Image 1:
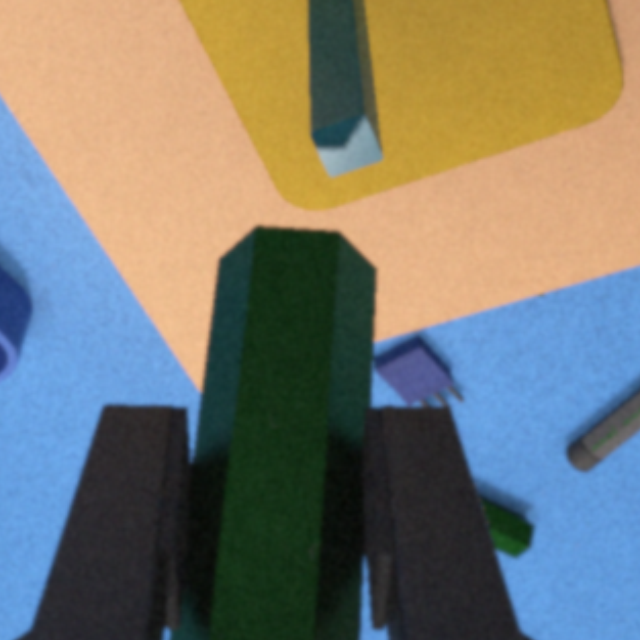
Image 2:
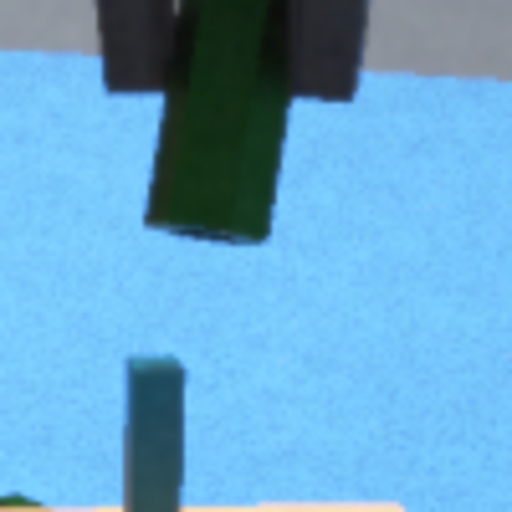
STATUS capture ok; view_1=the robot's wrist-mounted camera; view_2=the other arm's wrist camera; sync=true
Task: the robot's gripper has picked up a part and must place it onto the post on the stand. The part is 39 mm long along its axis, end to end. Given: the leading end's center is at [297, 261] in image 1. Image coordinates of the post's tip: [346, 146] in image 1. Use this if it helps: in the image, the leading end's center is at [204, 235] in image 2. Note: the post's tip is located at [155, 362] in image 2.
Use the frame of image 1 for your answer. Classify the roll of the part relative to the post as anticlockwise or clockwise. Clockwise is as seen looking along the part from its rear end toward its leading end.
Clockwise
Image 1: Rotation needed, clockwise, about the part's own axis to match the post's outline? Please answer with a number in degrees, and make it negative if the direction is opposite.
-23
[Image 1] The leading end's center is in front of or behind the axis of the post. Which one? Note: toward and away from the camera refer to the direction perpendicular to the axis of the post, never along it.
Behind
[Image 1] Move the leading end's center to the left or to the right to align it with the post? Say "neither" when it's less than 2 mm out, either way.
Right
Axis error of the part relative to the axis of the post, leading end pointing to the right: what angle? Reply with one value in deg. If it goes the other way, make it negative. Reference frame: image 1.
5
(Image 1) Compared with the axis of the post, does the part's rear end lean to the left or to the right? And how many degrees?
5° left
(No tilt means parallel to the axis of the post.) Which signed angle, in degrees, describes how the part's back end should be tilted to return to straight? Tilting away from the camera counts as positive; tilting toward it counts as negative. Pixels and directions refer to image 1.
-22°
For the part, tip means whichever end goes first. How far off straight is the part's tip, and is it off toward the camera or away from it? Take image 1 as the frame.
22°, toward the camera
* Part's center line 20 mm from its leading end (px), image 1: [280, 460]
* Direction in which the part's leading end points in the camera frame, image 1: [0.09, -0.88, 0.47]
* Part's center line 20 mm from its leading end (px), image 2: [229, 82]
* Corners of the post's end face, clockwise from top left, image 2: [124, 355], [174, 354], [186, 369], [135, 370]
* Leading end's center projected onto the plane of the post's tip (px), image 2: [201, 361]
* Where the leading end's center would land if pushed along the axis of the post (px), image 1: [297, 164]
